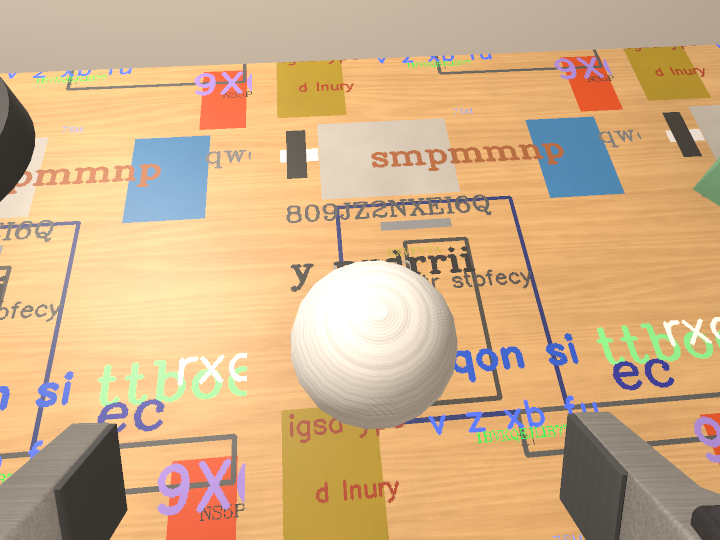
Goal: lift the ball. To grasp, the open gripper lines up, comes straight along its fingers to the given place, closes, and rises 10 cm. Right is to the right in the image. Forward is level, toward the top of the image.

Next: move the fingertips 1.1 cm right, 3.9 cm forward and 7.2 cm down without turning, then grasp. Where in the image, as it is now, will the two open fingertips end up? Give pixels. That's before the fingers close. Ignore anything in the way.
(254, 374) and (496, 369)

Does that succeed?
Yes.
